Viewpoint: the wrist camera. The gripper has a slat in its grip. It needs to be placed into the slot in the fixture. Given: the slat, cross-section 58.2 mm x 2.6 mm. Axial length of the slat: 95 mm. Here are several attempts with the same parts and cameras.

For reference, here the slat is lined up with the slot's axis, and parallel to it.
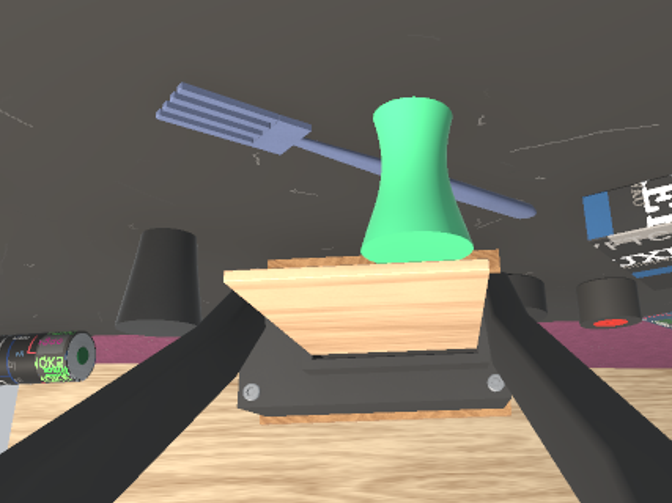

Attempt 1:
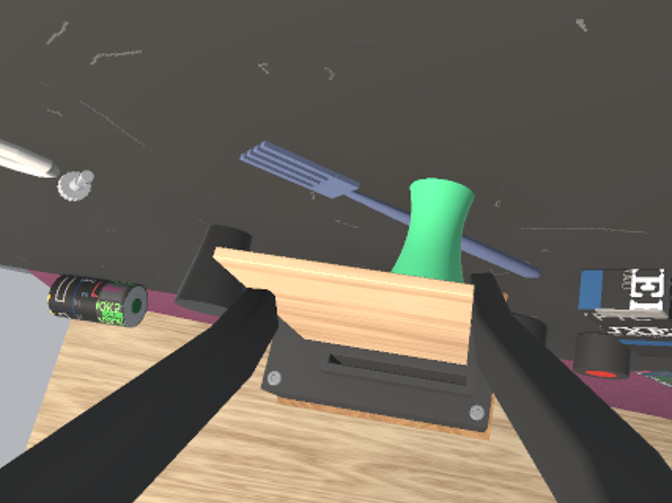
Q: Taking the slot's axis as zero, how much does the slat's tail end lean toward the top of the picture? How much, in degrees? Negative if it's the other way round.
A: 0.3

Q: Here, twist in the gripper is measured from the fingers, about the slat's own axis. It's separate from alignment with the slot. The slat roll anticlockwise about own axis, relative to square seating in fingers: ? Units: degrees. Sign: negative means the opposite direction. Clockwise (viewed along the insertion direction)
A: -11.4

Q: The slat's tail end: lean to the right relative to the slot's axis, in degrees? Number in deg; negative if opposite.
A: 0.0

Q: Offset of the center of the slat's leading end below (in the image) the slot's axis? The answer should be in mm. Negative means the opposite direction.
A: 0.1
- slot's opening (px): (397, 368)
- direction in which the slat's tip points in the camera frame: [0.06, 0.35, 0.93]

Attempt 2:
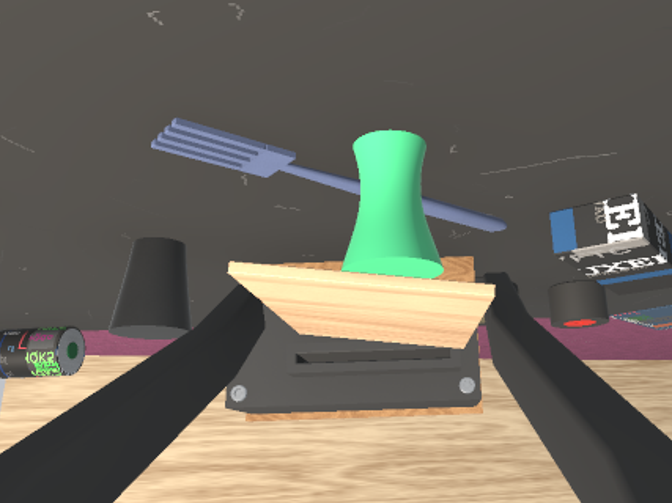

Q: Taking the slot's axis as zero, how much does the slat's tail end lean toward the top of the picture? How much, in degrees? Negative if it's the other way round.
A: -1.9

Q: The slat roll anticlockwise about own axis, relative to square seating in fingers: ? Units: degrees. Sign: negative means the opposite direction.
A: -7.0

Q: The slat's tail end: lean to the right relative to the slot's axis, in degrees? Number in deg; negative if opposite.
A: 2.0

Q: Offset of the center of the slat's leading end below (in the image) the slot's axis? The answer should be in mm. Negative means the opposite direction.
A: -3.0
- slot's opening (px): (373, 355)
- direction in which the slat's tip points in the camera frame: [0.00, 0.30, 0.95]

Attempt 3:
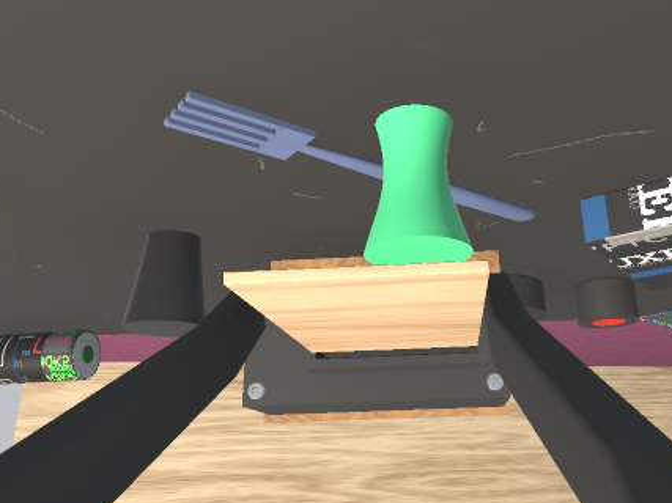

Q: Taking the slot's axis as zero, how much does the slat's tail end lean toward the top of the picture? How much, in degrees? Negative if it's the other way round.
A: -0.5

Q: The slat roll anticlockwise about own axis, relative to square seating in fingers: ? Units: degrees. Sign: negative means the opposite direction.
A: 0.0

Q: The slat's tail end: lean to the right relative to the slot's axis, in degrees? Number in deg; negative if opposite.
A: -0.1

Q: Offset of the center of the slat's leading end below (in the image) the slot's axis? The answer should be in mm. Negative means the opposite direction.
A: 0.2
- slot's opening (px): (396, 349)
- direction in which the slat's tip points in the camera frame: [0.06, 0.34, 0.94]

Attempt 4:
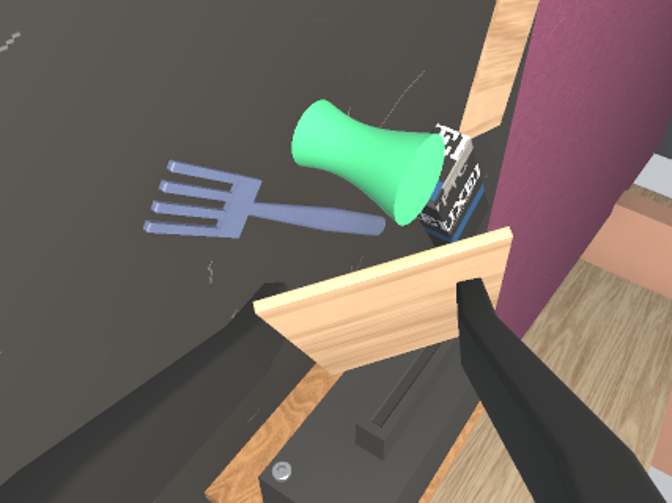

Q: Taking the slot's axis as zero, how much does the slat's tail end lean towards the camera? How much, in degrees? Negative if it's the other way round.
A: 25.9

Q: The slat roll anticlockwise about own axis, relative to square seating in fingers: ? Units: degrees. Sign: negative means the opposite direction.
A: 14.6

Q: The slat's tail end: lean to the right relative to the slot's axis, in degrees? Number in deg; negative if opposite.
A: -4.4
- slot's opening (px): (421, 360)
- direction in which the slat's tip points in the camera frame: [0.06, 0.35, 0.93]

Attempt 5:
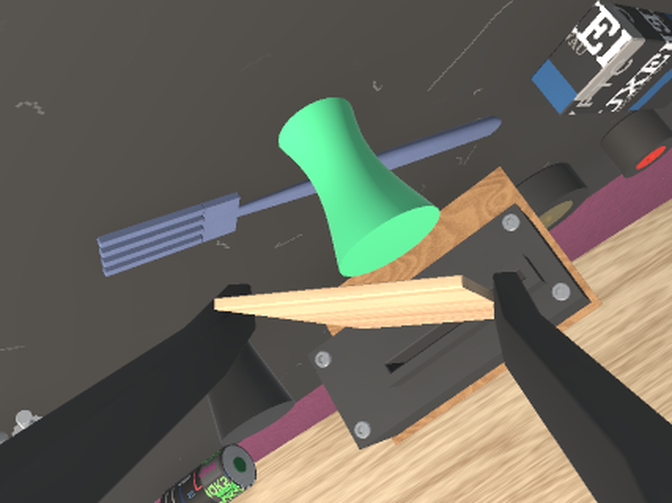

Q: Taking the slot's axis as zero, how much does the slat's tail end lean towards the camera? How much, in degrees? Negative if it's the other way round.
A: 1.9

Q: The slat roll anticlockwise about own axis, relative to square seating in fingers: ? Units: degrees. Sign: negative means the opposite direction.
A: 1.0

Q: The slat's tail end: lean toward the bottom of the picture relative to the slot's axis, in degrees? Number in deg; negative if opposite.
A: -1.8

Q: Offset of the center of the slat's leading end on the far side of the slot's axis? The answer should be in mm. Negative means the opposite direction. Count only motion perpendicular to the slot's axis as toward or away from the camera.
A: 4.4
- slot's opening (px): (453, 321)
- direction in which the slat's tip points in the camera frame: [0.29, 0.19, 0.94]

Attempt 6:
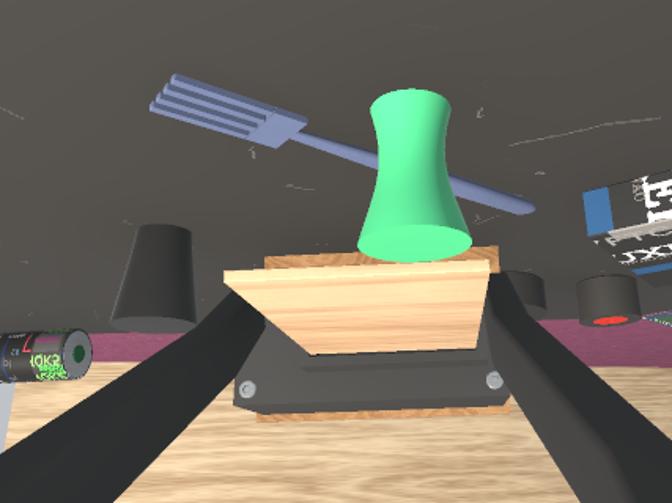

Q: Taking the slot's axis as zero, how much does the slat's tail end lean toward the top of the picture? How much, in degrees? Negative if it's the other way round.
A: -0.1

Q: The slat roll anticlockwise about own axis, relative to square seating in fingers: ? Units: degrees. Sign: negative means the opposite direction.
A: 0.0

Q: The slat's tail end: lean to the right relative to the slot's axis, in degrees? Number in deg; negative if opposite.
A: 0.2

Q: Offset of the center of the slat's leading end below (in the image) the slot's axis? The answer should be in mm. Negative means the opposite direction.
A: 0.4
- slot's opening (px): (392, 347)
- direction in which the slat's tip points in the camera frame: [0.05, 0.35, 0.94]

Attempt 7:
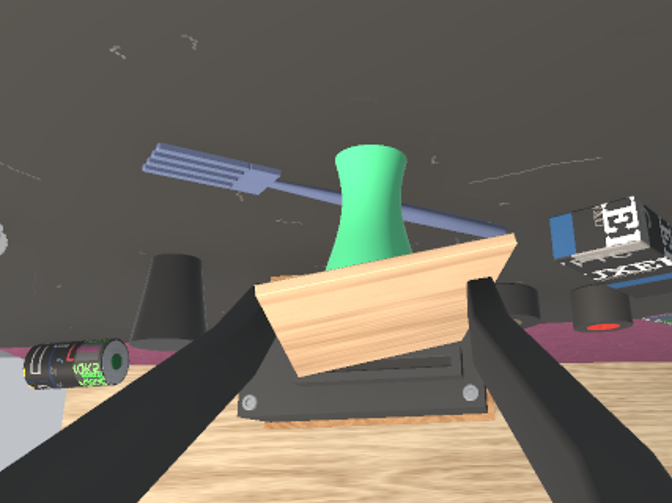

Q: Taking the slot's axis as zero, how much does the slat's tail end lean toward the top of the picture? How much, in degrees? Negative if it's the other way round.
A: 3.5

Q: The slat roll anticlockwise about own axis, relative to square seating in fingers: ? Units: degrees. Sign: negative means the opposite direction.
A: 12.0

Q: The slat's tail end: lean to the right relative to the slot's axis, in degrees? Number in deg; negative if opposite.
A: 11.1

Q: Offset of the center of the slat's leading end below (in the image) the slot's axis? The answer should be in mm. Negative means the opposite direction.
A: 0.7
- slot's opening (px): (375, 364)
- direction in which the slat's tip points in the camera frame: [-0.07, 0.39, 0.92]
